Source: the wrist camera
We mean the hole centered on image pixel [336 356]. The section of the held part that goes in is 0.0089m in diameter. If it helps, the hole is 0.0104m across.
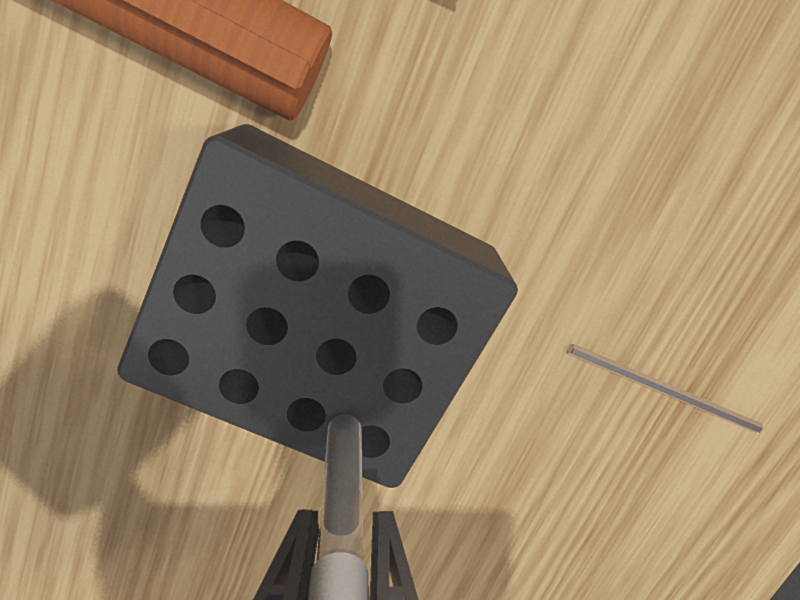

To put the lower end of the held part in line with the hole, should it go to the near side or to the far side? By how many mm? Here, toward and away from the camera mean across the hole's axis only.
20 mm to the near side

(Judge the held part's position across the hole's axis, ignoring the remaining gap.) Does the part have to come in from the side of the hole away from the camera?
Yes

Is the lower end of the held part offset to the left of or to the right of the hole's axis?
Right

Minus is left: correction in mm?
-5 mm

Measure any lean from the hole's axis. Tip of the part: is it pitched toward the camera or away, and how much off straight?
Away, 3°
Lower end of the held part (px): (344, 427)
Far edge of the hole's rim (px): (333, 374)
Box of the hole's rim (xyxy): [316, 338, 356, 374]
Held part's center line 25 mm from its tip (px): (342, 484)
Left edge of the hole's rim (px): (316, 354)
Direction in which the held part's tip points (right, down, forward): [-0.07, -0.32, 0.95]
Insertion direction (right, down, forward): [-0.02, -0.36, 0.93]

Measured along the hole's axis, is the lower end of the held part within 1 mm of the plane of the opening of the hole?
Yes
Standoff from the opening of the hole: 0 mm
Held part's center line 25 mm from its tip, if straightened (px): (337, 488)
